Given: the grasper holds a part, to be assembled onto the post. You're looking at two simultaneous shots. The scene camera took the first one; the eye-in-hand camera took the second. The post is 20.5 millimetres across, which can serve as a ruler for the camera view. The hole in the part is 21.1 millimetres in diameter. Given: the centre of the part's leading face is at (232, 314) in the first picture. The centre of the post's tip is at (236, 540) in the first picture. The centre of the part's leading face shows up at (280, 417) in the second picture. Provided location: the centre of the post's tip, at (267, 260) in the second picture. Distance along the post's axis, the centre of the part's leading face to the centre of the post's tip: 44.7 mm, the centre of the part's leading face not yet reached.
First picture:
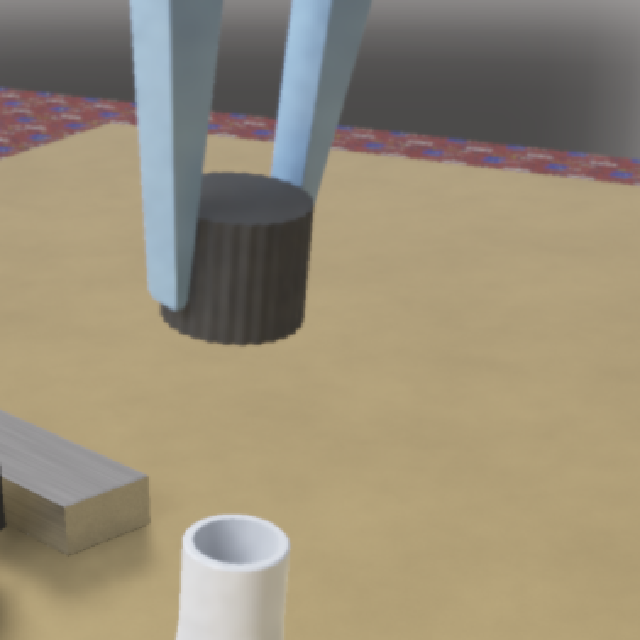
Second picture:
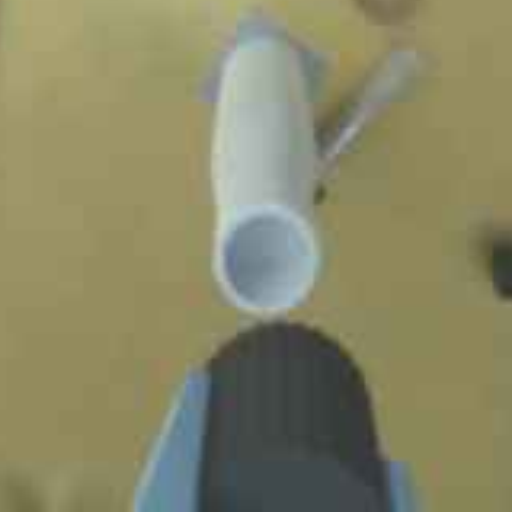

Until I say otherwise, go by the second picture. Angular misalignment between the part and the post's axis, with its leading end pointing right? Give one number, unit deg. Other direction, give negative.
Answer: 1
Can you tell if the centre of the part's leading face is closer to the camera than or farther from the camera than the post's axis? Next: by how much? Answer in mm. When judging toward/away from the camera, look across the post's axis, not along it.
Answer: 4 mm closer
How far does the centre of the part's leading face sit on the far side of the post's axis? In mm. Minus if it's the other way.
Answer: -4
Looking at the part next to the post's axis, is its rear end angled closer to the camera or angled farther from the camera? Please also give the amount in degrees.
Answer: 1 degree farther
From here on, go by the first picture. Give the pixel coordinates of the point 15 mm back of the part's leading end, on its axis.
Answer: (237, 232)
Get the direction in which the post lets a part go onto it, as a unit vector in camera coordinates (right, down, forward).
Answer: [-0.07, 0.83, 0.55]
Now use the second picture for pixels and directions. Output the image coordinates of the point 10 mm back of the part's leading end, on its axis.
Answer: (282, 480)
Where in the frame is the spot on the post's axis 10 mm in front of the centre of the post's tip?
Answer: (267, 291)
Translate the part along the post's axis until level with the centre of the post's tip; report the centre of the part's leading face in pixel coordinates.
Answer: (273, 239)
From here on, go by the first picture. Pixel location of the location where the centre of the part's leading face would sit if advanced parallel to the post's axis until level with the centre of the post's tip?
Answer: (220, 533)
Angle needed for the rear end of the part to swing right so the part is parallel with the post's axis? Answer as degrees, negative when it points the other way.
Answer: 0
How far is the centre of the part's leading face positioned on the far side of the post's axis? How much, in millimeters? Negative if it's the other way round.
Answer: 2
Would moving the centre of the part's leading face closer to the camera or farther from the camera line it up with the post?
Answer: closer
